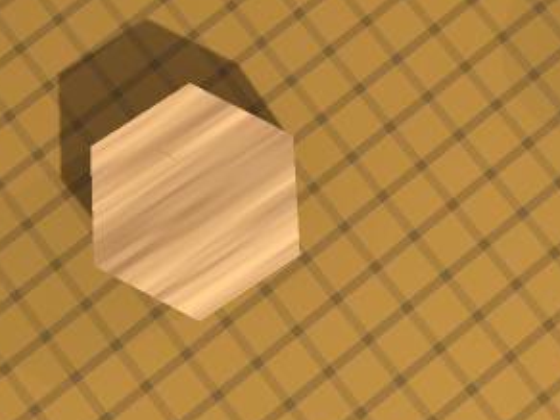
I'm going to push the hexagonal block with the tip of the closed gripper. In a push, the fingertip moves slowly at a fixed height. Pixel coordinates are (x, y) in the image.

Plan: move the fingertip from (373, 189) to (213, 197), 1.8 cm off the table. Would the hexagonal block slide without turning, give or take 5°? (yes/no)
yes

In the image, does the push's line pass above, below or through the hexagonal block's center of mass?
Through it

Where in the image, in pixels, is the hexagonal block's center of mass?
(200, 197)
